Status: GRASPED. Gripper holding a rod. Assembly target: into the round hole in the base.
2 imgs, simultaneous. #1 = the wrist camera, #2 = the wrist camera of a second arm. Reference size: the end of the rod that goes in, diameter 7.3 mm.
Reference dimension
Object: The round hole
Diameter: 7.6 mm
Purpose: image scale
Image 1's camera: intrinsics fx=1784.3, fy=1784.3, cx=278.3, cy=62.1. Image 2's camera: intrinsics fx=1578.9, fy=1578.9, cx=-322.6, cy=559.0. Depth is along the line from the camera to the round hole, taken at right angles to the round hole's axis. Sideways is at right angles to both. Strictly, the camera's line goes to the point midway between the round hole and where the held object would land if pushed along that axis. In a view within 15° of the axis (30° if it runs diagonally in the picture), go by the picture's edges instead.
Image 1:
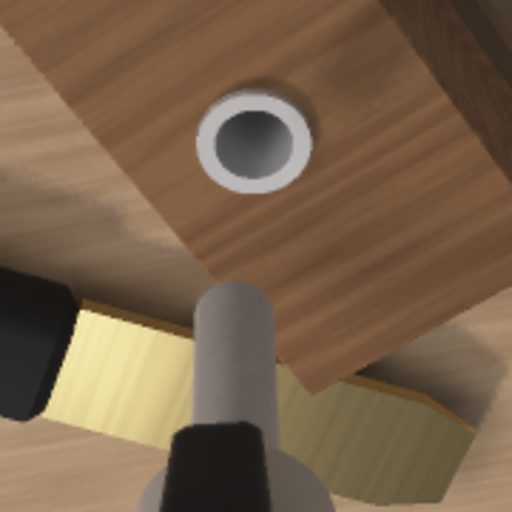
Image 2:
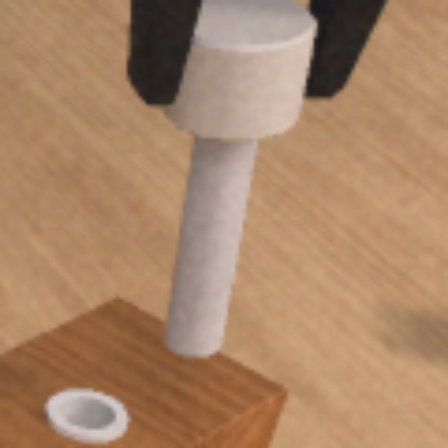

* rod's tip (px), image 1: (234, 316)
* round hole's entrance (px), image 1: (254, 144)
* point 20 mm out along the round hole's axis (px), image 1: (256, 261)
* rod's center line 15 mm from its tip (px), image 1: (234, 403)
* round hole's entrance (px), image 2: (87, 412)
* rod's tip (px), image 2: (192, 341)
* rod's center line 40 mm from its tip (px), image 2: (240, 48)
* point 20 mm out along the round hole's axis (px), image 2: (118, 285)
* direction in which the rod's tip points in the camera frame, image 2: [0.08, 0.75, 0.66]
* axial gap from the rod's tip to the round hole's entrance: 12.5 mm
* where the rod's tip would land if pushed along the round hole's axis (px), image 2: (170, 419)
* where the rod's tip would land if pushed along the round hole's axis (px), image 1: (234, 242)
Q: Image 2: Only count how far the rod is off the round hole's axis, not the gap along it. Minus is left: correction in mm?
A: -10.8 mm
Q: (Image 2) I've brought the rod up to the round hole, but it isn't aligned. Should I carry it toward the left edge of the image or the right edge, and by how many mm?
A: The left edge, 10.8 mm
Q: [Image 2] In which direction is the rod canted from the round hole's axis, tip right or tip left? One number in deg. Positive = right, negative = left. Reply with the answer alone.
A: 6
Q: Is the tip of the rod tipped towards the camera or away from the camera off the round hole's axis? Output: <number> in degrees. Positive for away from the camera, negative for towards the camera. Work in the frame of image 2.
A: 3
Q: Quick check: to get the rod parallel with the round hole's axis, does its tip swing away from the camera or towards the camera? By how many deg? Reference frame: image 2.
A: towards, 3°
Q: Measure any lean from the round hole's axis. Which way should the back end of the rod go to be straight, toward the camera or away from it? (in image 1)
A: Away from the camera, by 6°.
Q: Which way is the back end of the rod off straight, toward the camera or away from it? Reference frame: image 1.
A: Toward the camera, by 6°.
